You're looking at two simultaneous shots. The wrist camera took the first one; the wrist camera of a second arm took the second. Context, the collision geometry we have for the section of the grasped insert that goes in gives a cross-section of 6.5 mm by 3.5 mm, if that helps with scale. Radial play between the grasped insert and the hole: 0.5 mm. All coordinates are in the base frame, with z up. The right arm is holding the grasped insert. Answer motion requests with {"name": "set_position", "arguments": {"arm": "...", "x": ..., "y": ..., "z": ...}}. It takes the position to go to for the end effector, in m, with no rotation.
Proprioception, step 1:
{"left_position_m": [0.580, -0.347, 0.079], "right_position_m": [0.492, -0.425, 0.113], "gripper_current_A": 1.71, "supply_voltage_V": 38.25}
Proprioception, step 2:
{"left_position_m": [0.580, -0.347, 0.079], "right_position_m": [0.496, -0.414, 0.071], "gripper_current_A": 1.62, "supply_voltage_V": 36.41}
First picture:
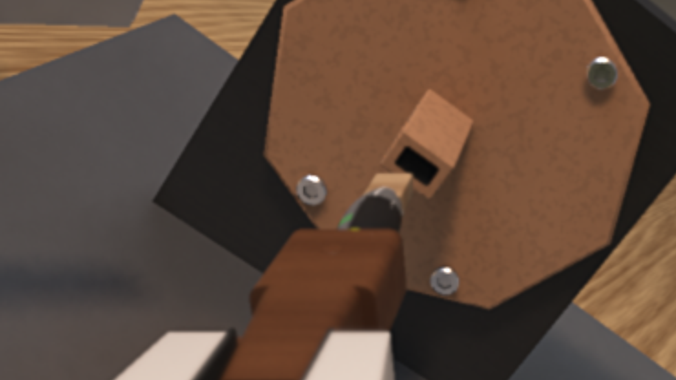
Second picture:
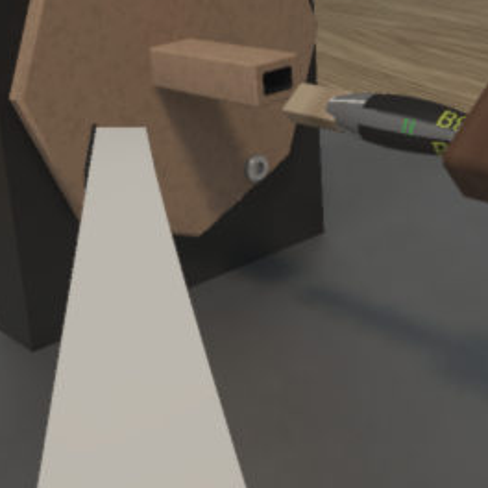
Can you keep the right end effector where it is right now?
{"name": "set_position", "arguments": {"arm": "right", "x": 0.496, "y": -0.414, "z": 0.071}}
